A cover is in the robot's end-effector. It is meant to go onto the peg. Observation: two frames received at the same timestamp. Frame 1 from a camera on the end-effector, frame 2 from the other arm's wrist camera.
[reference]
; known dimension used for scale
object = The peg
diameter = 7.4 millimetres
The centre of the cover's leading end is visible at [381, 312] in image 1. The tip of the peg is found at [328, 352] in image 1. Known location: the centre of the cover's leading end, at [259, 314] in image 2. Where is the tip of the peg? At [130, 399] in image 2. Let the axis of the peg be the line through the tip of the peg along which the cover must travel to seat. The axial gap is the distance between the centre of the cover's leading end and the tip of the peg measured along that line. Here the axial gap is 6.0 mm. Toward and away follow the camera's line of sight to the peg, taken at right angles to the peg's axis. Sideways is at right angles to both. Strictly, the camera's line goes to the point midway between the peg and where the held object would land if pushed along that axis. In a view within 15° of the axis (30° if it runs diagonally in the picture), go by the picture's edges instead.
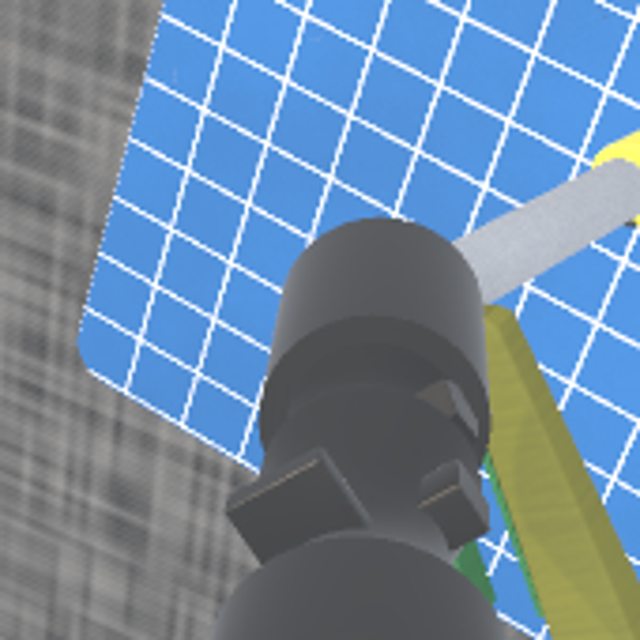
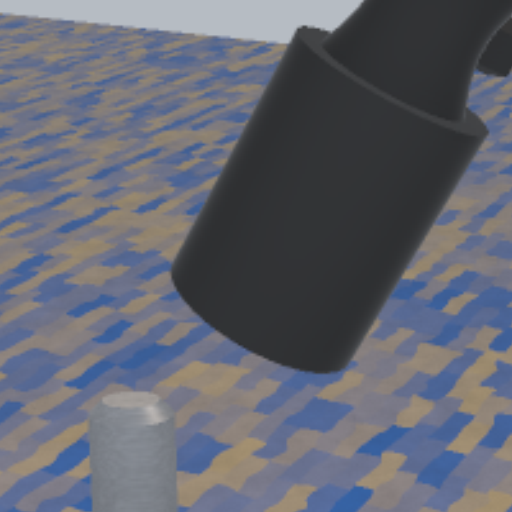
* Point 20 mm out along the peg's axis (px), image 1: [198, 425]
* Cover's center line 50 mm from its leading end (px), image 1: [363, 600]
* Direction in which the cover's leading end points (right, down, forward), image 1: [0.03, -0.31, 0.95]
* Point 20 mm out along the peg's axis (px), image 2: [122, 162]
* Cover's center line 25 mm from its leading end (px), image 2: [404, 58]
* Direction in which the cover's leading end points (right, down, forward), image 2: [-0.44, 0.82, 0.37]
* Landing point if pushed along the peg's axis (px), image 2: [260, 382]
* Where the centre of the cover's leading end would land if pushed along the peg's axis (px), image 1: [417, 293]

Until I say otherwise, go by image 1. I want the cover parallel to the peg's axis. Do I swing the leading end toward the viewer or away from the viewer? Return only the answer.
Toward

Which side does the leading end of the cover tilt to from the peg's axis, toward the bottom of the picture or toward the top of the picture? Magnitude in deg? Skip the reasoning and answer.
Up, 18°

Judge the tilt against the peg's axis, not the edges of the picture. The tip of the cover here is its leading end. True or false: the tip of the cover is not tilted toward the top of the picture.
False

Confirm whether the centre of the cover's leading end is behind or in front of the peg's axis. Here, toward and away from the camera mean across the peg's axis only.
In front

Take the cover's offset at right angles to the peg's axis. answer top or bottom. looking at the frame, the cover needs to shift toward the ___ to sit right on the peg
bottom

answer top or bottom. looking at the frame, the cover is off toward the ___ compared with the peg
top

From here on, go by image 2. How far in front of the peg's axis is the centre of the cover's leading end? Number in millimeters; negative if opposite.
-4

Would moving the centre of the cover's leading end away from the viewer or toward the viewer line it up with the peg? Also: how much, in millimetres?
Toward, 4 mm
